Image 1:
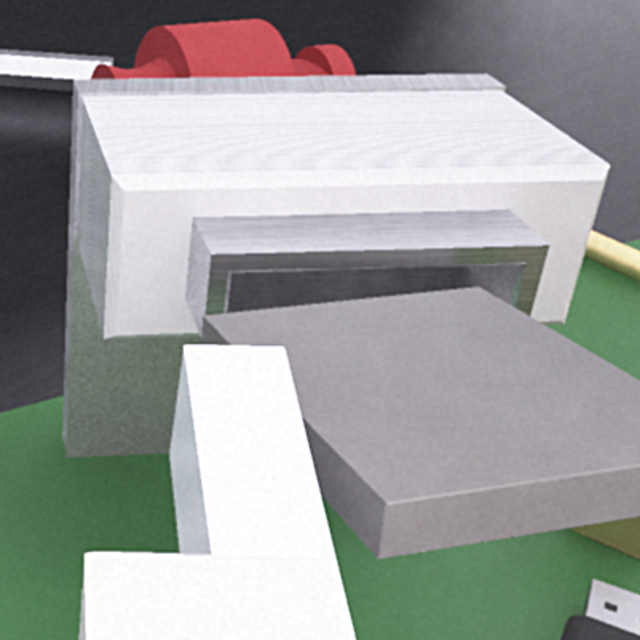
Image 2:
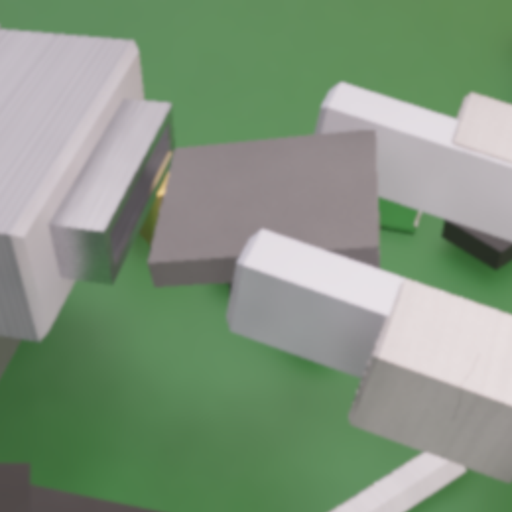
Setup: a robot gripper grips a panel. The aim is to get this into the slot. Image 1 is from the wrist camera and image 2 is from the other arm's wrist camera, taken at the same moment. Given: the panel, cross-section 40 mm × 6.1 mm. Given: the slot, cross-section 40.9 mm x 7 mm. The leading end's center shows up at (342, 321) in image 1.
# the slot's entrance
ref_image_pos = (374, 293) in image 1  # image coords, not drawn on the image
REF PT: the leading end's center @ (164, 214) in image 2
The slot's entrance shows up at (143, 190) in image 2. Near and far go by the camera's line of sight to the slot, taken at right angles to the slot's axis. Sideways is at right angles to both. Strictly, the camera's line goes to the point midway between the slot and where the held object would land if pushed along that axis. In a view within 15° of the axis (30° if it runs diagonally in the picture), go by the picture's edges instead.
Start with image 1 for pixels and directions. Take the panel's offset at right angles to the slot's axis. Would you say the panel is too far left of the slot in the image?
Yes
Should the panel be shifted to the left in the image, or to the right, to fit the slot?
It should be shifted to the right.
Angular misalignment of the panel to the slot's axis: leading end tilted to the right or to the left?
Left
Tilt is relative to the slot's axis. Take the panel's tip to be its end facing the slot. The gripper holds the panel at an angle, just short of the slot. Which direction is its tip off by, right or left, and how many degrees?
Left, 11 degrees
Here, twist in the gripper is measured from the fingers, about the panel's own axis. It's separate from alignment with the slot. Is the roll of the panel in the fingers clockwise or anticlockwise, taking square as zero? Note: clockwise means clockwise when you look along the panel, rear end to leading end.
Anticlockwise
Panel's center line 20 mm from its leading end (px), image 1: (428, 388)
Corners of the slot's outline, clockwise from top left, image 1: (232, 274), (521, 266), (510, 310), (227, 319)
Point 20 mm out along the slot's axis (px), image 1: (434, 373)
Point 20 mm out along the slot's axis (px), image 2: (233, 200)
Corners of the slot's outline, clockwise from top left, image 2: (168, 124), (171, 152), (115, 262), (111, 234)
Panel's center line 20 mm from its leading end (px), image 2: (258, 206)
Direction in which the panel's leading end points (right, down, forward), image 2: [-0.98, 0.03, 0.20]
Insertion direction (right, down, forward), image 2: [-0.97, -0.17, 0.19]
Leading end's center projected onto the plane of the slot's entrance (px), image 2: (134, 210)
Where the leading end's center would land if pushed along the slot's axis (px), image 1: (325, 296)
